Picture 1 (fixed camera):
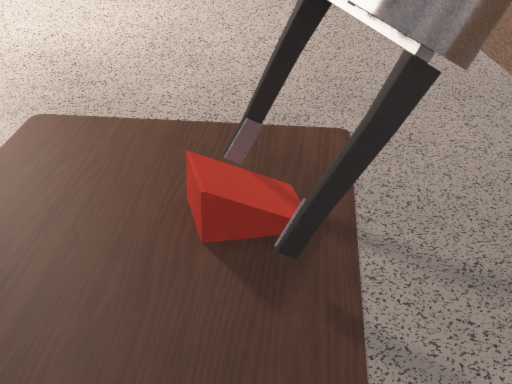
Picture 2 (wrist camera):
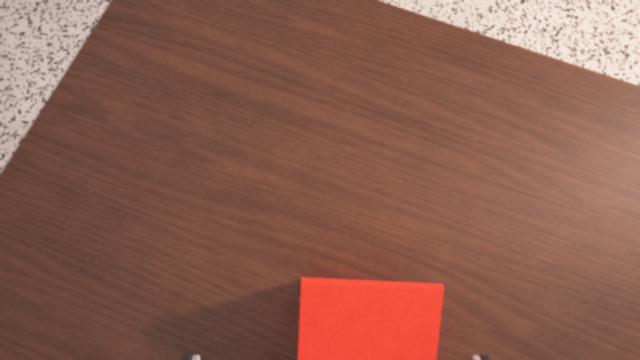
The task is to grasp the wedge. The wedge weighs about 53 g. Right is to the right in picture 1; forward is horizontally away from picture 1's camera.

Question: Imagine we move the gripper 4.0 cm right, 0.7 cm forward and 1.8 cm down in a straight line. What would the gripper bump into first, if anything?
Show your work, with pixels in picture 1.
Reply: Path of the gripper's tip: (255, 200) to (323, 223)
Height above the table: 1.4 cm to -0.3 cm
After 2.9 cm, a finger hits the table at (280, 177).
Answer: The table
